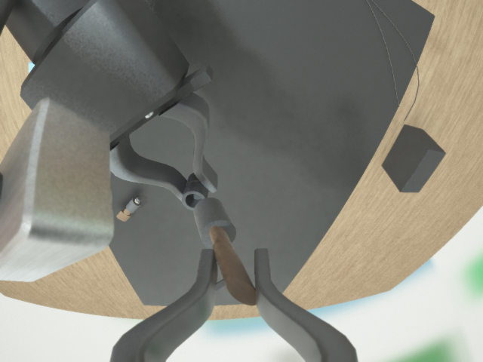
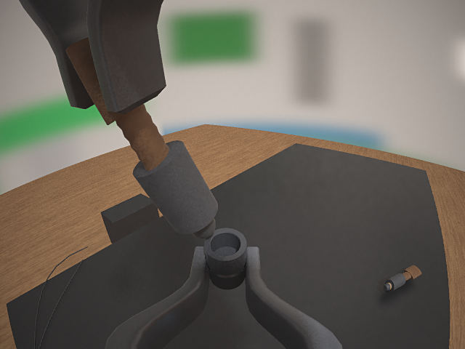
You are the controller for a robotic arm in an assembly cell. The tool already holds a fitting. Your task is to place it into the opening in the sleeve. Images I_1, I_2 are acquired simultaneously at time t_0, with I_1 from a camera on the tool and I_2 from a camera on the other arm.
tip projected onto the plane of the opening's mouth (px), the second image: (206, 235)
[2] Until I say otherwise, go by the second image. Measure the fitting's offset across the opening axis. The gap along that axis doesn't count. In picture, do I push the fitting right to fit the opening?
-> Yes
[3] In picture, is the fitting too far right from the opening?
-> No
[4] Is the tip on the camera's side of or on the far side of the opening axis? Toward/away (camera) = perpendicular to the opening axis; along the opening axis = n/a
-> far side
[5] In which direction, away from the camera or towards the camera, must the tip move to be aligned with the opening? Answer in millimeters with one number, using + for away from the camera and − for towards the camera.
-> -4.8
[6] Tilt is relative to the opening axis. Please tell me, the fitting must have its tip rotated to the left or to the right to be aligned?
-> To the left.
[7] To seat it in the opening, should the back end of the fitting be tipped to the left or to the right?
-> right
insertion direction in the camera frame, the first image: [-0.02, -0.58, 0.81]
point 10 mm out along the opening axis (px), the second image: (224, 225)
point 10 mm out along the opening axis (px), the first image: (191, 211)
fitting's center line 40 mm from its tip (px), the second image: (146, 140)
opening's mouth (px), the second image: (225, 243)
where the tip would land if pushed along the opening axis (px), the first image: (206, 201)
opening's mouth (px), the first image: (193, 201)
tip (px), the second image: (206, 230)
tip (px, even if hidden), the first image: (206, 204)
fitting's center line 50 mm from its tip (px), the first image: (227, 255)
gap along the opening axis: 3.1 mm
